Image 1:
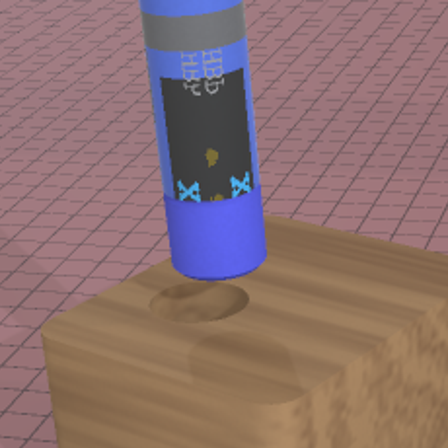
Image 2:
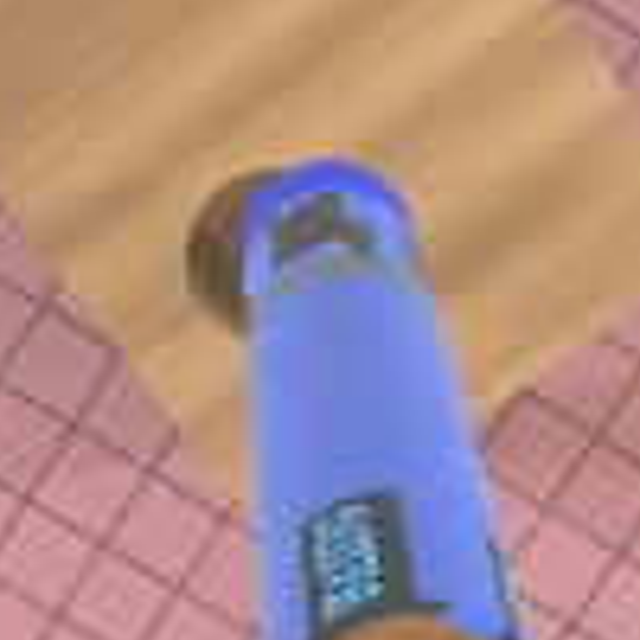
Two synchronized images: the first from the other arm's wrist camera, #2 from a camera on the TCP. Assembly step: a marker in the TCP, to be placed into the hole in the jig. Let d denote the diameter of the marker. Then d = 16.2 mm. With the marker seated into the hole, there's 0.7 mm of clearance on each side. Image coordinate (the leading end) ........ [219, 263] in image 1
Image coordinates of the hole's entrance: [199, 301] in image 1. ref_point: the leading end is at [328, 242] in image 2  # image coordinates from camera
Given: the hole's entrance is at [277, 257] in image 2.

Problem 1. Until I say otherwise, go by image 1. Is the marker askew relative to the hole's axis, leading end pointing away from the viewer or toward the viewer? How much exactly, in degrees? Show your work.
If it were straight, the marker would be seen about 67° from end-on
It's seen about 67° from end-on
Its tail end leans 67 - 67 = 0°
Answer: 0°
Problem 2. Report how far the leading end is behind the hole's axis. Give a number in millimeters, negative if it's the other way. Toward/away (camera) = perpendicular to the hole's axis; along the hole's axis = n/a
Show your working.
Image 1: leading end at [219, 263], hole at [199, 301]
Image 2: leading end at [328, 242], hole at [277, 257]
Let g be the gap along the axis, d the offset away from image 1's camera, and s the offset to the right in image 1
s ≈ 4.1 mm
In image 1 it looks 6.1 mm out along the axis: 0.91 g + 0.41 d = 6.1
In image 2 it looks 4.9 mm across the axis (right is positive): -0.94 d + 0.33 s = 4.9
Solving: g = 8.4 mm, d = -3.8 mm
Answer: -3.8
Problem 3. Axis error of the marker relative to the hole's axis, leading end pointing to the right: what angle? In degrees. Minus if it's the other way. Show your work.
Leading end at [219, 263]
30 mm back along its center line: [201, 90]
If it were straight, that would be at [206, 89]
The difference has a component of 5.2 px to the left
At about 6.24 px/mm, that's 5.2 / 6.24 = 0.8 mm
Its tail end leans asin(0.8 / 30) = 2° that way, so its leading end points to the right
Answer: +2
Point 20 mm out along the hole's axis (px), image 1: [189, 192]
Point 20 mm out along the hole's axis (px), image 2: [282, 304]
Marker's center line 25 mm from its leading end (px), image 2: [339, 309]
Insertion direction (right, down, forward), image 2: [0.02, -0.33, 0.95]
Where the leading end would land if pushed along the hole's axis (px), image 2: [324, 224]
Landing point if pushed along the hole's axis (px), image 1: [223, 308]
